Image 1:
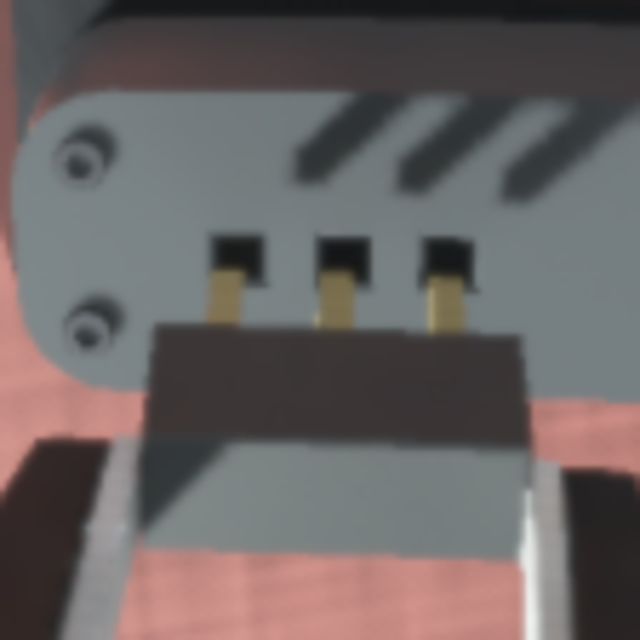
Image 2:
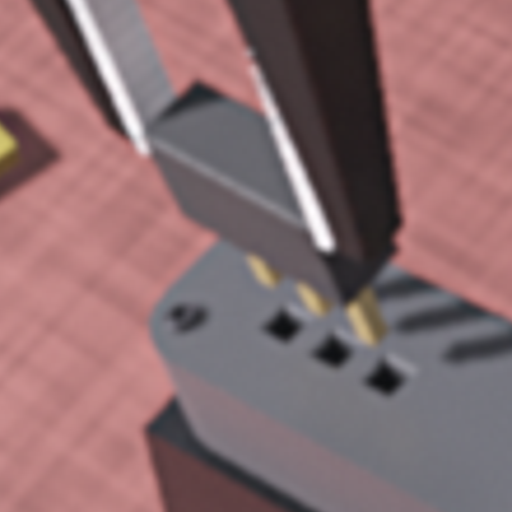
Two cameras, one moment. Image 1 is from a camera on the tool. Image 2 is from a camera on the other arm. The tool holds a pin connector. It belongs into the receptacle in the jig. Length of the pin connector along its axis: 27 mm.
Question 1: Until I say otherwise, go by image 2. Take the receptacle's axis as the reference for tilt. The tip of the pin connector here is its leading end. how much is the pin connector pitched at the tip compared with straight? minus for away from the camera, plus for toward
-4°
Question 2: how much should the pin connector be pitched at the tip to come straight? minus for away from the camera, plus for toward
+4°
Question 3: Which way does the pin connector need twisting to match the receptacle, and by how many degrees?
Counterclockwise, 2°
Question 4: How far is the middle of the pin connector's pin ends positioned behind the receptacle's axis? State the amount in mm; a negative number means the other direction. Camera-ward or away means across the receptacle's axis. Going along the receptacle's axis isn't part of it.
0.8
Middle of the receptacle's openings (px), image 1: [344, 261]
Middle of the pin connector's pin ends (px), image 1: [335, 288]
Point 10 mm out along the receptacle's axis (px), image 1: [340, 318]
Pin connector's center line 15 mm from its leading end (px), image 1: [335, 398]
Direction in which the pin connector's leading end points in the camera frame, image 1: [-0.02, -0.62, 0.78]
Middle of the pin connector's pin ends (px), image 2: [323, 305]
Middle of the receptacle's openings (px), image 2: [336, 349]
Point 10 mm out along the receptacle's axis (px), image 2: [314, 291]
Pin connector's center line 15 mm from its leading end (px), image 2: [283, 222]
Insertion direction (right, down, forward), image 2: [0.23, 0.61, 0.76]
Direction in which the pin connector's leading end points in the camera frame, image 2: [0.26, 0.54, 0.80]
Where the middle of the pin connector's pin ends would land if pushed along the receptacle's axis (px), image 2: [337, 342]
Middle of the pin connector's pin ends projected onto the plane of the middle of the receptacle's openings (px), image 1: [338, 251]
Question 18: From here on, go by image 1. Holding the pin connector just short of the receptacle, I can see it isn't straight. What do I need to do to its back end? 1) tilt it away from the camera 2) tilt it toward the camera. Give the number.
2
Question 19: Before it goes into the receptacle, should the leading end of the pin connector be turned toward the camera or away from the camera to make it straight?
away
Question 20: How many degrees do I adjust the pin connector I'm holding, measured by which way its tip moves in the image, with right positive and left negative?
2°
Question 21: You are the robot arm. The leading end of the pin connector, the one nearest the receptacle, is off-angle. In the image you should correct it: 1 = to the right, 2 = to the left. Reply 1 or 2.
1
